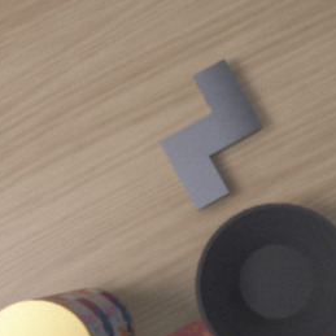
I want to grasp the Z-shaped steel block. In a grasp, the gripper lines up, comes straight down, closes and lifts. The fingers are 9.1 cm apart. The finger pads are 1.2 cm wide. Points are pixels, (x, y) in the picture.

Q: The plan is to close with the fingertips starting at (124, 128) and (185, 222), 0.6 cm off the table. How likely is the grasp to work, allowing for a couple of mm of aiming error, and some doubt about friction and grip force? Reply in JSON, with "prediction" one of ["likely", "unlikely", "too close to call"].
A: {"prediction": "unlikely"}
